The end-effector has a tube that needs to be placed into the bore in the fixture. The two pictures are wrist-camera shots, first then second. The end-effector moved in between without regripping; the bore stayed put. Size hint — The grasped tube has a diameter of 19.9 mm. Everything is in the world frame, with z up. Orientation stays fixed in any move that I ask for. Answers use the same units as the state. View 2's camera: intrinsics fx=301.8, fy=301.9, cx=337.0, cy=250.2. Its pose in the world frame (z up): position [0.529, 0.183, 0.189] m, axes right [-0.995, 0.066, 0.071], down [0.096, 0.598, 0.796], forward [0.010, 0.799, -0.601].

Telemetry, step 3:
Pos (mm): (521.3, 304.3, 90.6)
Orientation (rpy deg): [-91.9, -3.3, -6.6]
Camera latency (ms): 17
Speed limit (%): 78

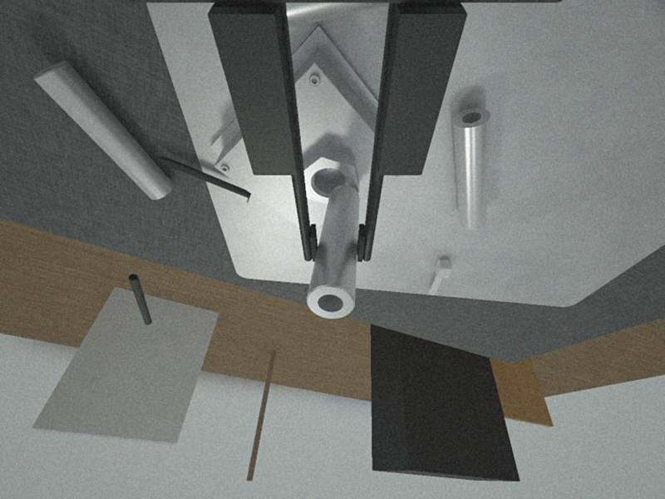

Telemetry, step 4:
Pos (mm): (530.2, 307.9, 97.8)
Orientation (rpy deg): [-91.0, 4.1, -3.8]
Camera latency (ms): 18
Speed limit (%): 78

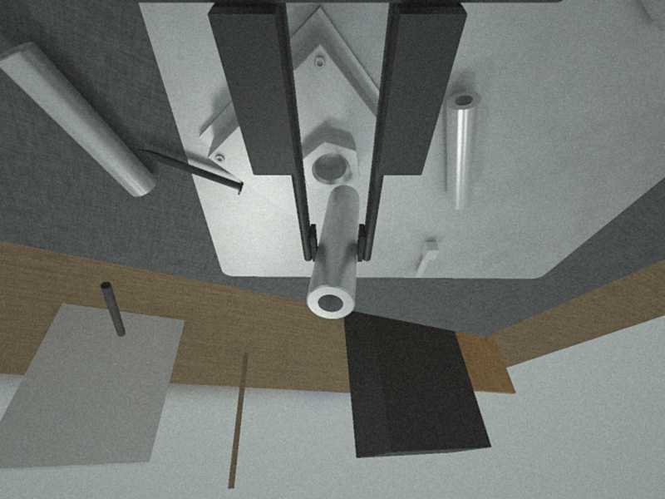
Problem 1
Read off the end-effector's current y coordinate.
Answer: 307.9 mm

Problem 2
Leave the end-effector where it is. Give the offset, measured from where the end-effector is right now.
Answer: (0.0, 0.0, 0.0)

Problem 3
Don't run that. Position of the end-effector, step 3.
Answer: (521.3, 304.3, 90.6)

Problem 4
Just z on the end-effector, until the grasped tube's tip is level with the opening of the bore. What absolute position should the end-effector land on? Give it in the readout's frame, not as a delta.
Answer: (530.2, 307.9, 86.1)
